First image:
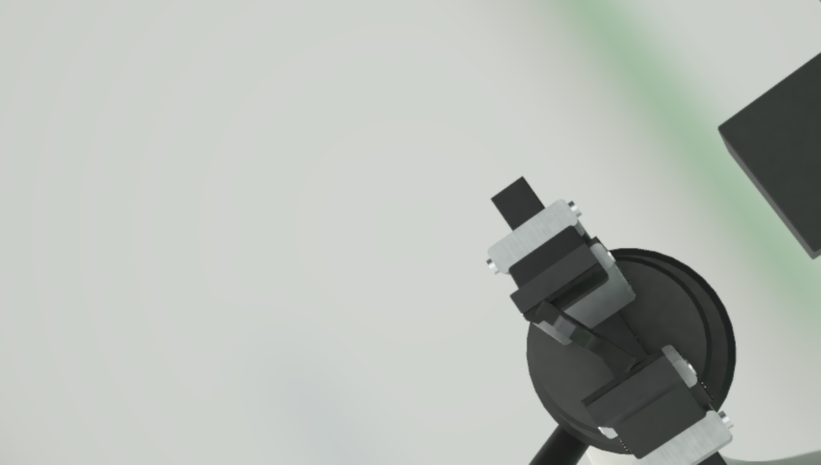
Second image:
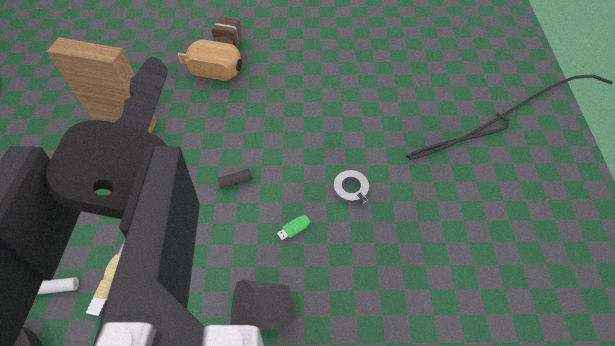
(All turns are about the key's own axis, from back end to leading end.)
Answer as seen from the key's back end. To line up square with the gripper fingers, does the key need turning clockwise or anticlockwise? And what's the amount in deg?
anticlockwise, 23.0°
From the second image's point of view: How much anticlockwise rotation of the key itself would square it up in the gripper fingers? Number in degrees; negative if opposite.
23.0
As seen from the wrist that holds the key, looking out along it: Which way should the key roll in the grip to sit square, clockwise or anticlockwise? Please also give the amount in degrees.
anticlockwise, 23.0°
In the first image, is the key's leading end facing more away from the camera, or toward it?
toward
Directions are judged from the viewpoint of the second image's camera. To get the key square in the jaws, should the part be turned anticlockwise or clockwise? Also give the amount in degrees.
anticlockwise, 23.0°
